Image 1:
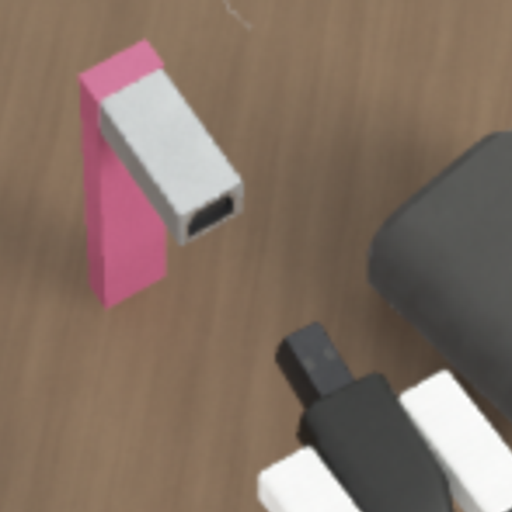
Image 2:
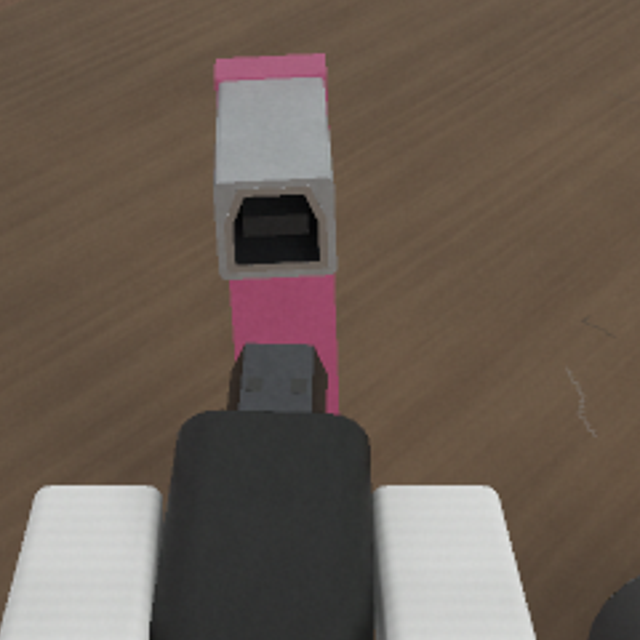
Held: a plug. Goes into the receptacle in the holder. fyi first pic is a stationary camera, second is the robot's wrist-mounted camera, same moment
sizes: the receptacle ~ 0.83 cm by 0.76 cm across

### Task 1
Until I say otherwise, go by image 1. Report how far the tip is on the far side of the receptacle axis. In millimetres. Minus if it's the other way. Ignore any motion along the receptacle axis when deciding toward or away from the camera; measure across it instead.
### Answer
-0.1
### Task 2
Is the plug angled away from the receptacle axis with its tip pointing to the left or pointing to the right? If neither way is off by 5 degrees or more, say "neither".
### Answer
neither
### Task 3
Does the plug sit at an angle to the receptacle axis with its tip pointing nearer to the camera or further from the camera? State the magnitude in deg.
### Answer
nearer, 1 degree
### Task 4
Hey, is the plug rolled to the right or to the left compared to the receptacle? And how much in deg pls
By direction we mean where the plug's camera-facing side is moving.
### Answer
right, 3 degrees
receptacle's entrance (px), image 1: (211, 214)
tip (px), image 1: (298, 338)
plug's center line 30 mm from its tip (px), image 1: (398, 501)
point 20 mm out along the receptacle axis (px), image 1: (281, 313)
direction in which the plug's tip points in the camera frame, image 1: [-0.49, -0.77, 0.40]
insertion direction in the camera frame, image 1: [-0.54, -0.73, 0.42]
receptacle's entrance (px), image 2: (275, 229)
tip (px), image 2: (279, 377)
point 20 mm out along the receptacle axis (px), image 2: (278, 345)
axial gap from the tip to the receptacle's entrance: 24.8 mm
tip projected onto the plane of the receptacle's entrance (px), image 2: (275, 229)
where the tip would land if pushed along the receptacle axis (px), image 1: (211, 214)
